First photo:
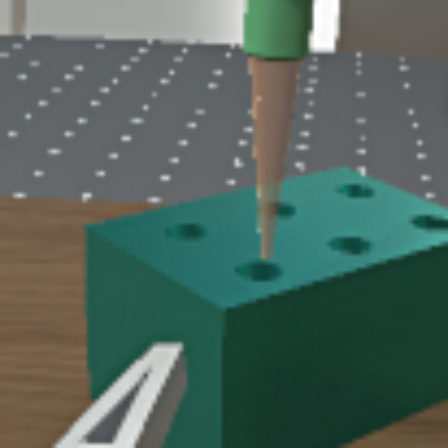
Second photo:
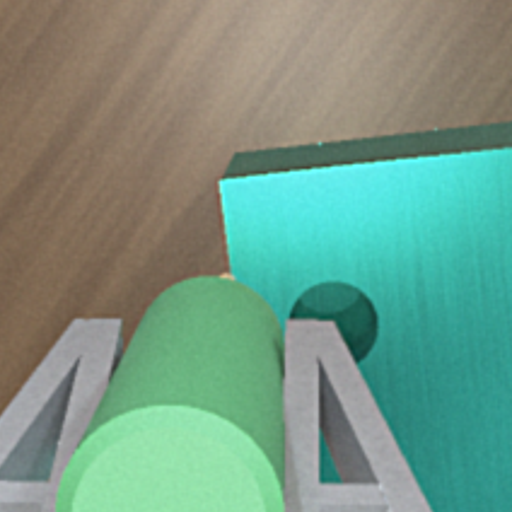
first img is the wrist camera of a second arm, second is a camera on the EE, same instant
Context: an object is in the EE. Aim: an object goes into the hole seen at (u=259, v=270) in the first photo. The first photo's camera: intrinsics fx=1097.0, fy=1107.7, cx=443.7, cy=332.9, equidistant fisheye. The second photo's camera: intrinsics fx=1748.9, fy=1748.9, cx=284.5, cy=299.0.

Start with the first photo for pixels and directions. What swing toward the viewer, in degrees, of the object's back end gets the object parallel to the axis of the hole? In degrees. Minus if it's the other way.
0
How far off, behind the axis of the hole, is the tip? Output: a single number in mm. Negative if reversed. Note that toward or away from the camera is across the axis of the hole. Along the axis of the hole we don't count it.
-13
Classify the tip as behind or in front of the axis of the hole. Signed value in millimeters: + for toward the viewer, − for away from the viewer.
+13
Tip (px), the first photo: [266, 257]
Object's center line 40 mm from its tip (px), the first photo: [276, 54]
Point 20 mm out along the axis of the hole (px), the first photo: [264, 179]
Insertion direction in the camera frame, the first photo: [-0.11, 0.89, 0.43]
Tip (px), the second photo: [226, 282]
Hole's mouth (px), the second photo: [333, 325]
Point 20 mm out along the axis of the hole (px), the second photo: [337, 359]
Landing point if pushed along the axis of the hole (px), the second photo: [229, 271]
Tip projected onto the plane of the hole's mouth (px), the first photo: [264, 297]
